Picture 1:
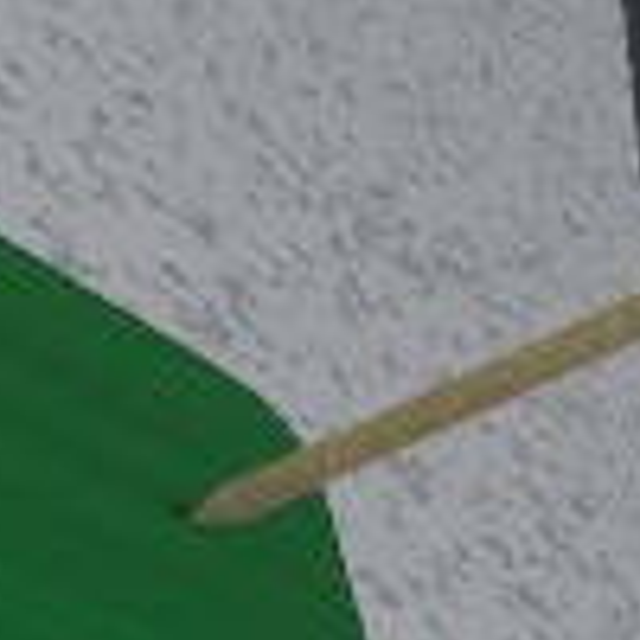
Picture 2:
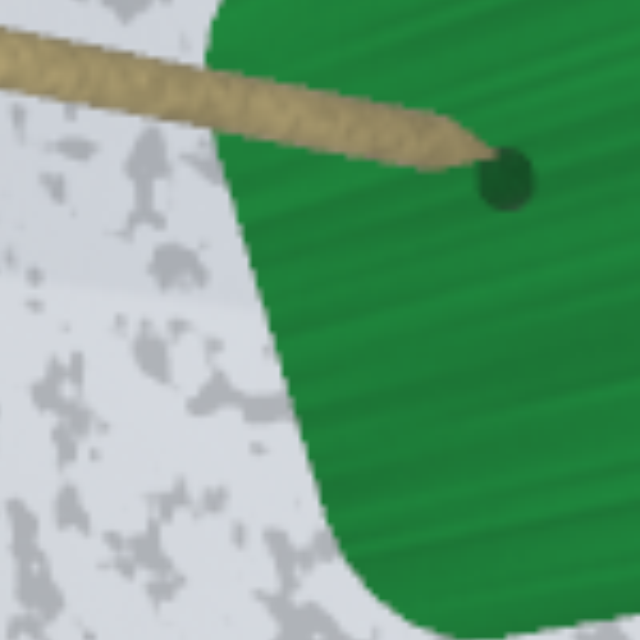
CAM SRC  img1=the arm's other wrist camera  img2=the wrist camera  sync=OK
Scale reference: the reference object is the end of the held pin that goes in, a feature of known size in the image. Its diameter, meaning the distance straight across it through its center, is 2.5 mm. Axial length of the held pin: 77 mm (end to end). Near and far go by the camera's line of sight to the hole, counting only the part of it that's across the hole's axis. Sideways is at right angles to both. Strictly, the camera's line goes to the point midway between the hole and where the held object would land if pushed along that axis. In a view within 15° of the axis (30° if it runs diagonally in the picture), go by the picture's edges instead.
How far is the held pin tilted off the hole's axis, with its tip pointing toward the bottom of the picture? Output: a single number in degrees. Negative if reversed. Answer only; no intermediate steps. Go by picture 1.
-15.4
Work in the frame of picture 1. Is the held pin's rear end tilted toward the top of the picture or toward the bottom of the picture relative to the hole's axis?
Down
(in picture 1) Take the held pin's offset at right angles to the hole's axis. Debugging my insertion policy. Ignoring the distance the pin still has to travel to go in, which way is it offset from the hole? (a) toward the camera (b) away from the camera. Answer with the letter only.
a
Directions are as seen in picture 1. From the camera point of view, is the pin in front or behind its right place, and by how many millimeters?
In front, 1.1 mm
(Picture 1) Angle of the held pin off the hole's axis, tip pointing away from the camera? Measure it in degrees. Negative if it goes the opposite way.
+14.1
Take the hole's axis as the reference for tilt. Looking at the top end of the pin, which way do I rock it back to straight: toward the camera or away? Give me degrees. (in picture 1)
Away from the camera, 14.1°
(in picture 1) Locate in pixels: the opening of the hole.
[183, 513]
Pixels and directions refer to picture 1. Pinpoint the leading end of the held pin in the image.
[191, 522]
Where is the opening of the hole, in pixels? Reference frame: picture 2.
[505, 179]
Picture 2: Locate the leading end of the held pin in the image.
[491, 153]
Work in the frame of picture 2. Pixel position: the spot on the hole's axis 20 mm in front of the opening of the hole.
[251, 269]
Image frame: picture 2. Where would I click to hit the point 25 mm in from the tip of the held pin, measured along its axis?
[83, 74]
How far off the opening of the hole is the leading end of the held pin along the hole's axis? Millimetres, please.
0.5 mm
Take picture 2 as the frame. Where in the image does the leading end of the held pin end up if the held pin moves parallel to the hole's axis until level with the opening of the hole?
[496, 152]
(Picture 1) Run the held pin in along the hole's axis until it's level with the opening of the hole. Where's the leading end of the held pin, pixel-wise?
[187, 527]
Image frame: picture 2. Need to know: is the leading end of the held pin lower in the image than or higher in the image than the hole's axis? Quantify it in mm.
Higher, 1.3 mm
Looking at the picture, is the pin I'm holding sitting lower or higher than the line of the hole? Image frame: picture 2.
higher
